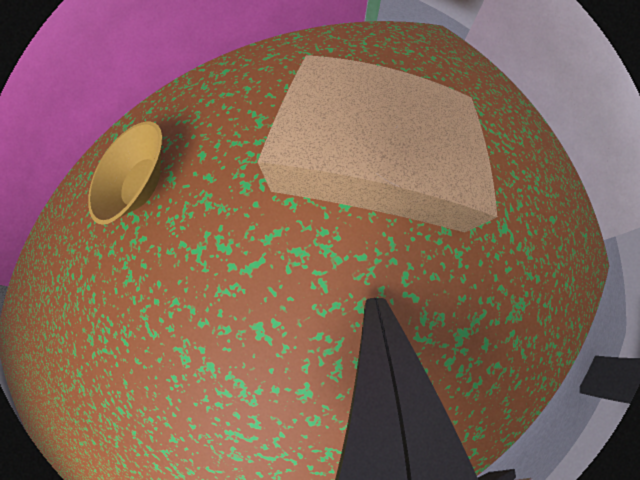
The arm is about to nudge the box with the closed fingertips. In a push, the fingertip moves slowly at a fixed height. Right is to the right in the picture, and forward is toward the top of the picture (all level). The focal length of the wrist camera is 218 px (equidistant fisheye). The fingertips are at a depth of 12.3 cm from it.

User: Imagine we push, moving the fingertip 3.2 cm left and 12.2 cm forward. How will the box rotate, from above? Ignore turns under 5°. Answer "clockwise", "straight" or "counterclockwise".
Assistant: clockwise
